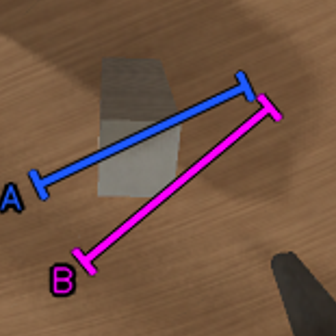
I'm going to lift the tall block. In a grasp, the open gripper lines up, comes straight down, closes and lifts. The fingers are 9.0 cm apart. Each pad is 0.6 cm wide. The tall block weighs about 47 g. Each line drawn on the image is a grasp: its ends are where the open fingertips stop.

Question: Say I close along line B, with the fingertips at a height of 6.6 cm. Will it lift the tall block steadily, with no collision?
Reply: No
